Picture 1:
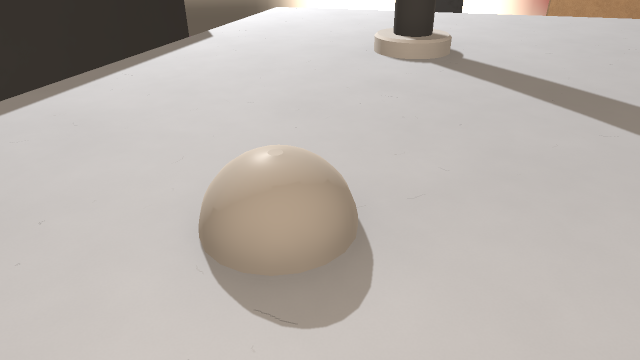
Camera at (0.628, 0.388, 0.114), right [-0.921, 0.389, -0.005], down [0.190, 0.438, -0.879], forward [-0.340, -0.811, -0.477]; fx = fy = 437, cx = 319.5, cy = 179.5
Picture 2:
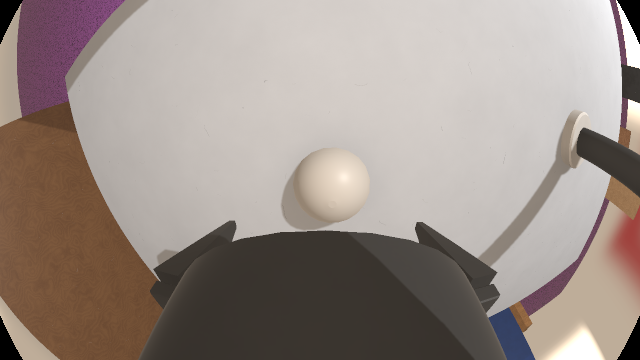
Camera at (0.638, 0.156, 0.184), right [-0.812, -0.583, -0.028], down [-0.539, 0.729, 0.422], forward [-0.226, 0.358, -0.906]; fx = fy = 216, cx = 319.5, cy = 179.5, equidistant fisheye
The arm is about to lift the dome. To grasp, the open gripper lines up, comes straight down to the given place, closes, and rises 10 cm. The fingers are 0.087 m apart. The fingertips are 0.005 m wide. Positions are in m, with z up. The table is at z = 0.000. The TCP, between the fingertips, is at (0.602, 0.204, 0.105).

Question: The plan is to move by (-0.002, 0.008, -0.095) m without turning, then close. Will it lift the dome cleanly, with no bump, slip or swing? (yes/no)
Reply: no

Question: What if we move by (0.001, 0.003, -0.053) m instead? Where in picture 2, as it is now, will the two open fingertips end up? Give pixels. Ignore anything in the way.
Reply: (259, 181) and (385, 182)

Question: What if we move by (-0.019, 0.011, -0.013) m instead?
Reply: (266, 239) and (414, 238)

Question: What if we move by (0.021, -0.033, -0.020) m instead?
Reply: (242, 132) and (419, 134)

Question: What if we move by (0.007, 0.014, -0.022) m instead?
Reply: (229, 210) and (377, 213)

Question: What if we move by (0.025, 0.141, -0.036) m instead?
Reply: (181, 273) and (258, 287)

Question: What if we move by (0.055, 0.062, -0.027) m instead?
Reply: (161, 213) and (265, 221)

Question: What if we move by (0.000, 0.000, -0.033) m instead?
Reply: (254, 192) and (396, 193)

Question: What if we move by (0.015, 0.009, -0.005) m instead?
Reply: (208, 214) and (379, 218)
